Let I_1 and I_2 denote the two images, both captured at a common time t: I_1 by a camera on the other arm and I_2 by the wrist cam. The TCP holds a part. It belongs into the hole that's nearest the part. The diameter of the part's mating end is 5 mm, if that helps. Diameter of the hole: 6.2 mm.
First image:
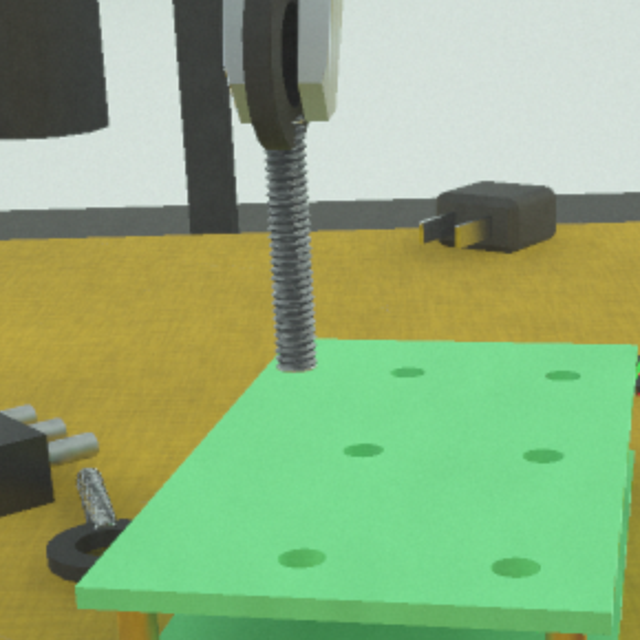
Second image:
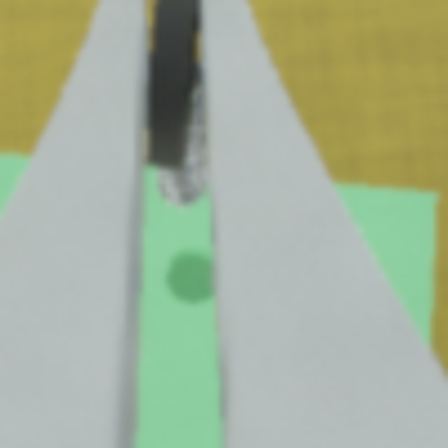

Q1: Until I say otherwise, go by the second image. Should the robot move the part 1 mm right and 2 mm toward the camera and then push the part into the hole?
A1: Yes. It's already straight, so go ahead.
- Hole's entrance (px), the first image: (301, 558)
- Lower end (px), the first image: (296, 367)
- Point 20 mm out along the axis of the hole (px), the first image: (293, 405)
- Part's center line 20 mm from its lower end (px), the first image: (287, 197)
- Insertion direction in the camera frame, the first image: [0.03, 0.92, 0.38]
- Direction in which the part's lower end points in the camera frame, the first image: [0.03, 0.92, 0.38]
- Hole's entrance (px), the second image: (193, 275)
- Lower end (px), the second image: (182, 184)
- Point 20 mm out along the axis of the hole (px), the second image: (191, 218)
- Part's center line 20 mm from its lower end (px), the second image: (178, 111)
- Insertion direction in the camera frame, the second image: [0.02, 0.48, 0.88]
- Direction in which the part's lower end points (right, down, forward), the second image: [0.02, 0.48, 0.87]
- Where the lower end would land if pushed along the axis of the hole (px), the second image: (185, 259)
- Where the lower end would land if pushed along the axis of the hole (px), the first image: (307, 563)
